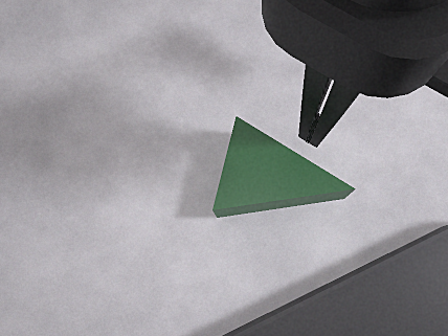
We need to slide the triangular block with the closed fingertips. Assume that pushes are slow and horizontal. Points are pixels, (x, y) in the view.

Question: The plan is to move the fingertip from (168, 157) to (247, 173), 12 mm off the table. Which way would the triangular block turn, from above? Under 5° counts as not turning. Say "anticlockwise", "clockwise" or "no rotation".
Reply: no rotation
